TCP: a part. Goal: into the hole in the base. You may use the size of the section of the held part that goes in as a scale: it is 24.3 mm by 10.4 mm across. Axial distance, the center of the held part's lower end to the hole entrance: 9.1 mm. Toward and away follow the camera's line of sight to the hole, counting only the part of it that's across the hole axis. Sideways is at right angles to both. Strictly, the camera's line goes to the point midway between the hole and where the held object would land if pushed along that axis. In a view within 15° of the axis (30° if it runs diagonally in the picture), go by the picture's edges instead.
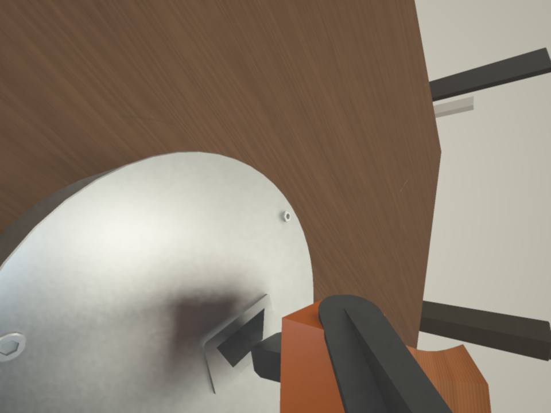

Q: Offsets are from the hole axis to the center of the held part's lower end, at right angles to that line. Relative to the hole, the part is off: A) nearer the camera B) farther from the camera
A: B
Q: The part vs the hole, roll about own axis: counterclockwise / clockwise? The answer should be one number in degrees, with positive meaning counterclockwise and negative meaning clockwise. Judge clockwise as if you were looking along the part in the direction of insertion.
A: -23.6
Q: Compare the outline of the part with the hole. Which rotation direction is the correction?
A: Counterclockwise
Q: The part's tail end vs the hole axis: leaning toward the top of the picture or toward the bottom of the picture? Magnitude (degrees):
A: Up, 8.3°
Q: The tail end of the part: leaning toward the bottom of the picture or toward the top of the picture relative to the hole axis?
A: Up
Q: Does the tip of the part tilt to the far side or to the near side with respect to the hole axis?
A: Near side
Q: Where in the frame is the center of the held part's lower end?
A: (263, 351)
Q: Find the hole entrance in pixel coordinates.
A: (245, 339)
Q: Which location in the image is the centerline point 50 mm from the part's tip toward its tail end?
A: (415, 384)
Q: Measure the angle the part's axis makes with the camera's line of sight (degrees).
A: 63.3°
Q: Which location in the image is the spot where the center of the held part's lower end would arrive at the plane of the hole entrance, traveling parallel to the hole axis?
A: (246, 344)
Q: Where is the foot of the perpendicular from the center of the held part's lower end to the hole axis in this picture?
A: (263, 346)
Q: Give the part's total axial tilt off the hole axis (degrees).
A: 13.2°
